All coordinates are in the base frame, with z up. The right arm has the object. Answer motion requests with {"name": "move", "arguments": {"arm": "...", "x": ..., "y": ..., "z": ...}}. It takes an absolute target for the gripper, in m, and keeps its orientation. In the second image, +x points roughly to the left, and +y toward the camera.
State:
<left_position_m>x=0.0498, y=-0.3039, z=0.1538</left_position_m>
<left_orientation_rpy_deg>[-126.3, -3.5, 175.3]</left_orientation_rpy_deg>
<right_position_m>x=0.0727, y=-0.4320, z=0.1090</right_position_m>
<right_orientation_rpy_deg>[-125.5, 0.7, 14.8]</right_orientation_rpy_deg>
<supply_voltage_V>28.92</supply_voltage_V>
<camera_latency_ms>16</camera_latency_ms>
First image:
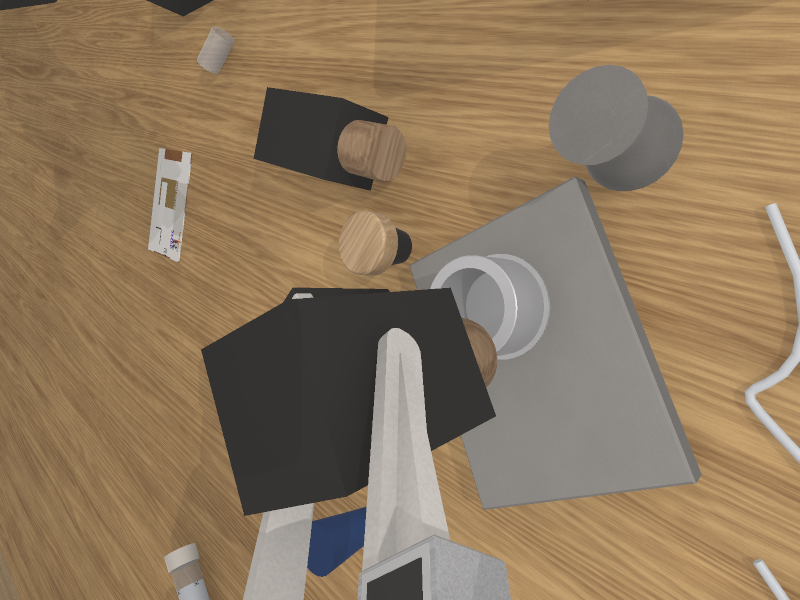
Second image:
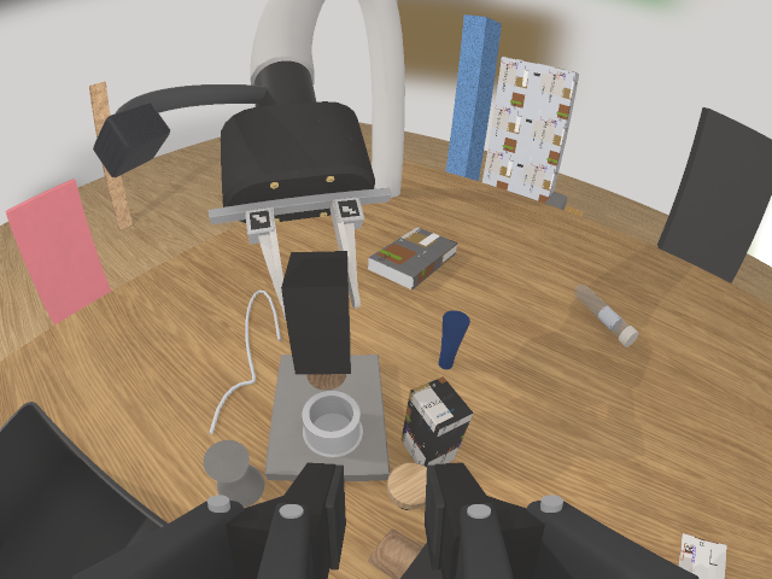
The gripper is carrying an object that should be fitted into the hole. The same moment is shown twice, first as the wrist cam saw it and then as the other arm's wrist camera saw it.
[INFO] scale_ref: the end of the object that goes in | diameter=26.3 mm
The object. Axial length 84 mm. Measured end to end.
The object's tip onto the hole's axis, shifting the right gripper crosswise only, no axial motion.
{"name": "move", "arguments": {"arm": "right", "x": 0.0702, "y": -0.4139, "z": 0.1090}}
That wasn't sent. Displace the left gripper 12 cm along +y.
{"name": "move", "arguments": {"arm": "left", "x": 0.0498, "y": -0.1839, "z": 0.1538}}
